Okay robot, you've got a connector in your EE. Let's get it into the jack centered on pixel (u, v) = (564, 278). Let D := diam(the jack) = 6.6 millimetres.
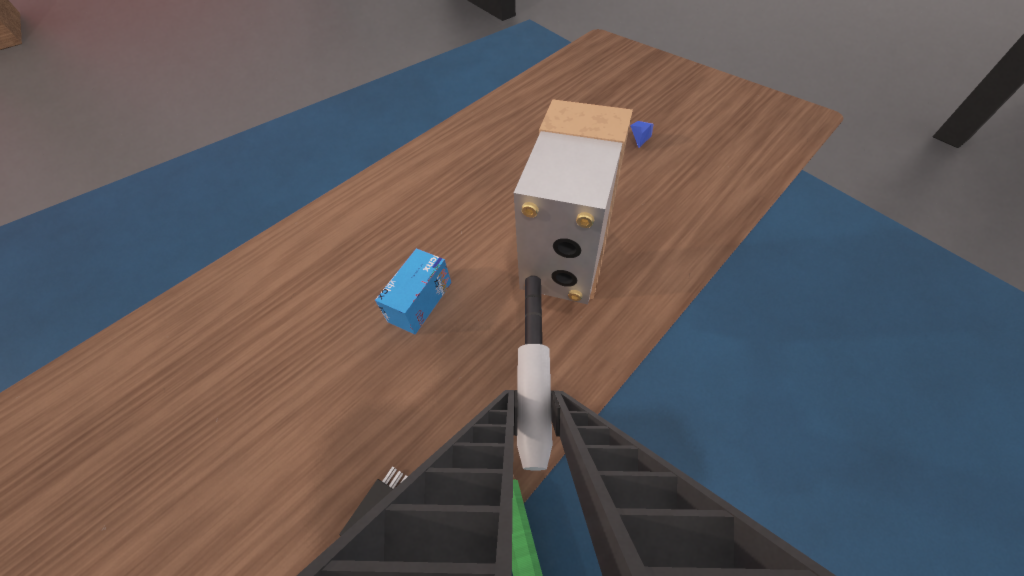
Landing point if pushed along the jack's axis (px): [534, 275]
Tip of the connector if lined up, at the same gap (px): [563, 281]

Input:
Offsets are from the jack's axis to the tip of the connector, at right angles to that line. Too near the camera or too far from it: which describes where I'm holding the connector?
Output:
Too far from it.

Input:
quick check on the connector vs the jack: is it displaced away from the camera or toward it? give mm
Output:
away from the camera, 4.1 mm
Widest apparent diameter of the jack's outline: 17 px
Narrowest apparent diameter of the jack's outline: 10 px
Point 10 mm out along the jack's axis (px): [558, 299]
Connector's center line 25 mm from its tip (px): [533, 337]

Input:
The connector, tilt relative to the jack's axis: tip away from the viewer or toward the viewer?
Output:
Toward
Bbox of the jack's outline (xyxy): [555, 272, 572, 283]
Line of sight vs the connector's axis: 58°
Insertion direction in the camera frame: [0.30, -0.79, 0.53]
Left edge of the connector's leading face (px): [527, 278]
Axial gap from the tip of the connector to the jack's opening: 1.7 mm
